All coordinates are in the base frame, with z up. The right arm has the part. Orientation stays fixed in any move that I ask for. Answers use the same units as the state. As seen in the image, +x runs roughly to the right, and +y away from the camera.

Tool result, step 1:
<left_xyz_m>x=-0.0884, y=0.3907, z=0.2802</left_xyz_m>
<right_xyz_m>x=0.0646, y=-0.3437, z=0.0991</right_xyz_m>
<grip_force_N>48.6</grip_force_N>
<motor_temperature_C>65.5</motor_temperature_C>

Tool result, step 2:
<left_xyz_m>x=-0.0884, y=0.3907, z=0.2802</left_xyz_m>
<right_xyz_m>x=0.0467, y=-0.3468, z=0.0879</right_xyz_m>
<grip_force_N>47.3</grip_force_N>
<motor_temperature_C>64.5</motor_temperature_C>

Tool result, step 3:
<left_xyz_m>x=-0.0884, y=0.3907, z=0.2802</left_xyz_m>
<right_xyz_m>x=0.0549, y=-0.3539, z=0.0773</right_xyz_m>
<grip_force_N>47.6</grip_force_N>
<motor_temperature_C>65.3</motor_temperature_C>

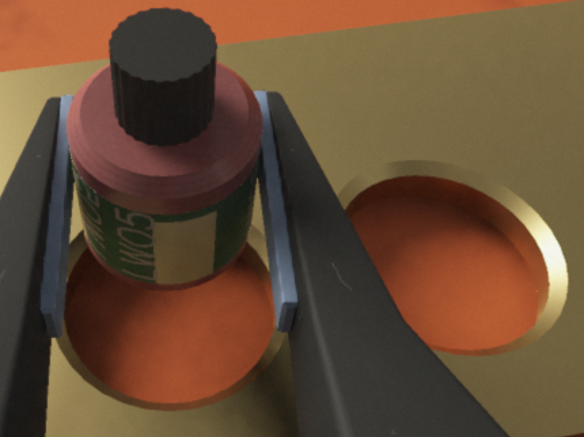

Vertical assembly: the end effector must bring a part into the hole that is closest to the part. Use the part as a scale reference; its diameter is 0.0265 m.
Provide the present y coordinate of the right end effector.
-0.3539 m
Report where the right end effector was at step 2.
x=0.0467, y=-0.3468, z=0.0879
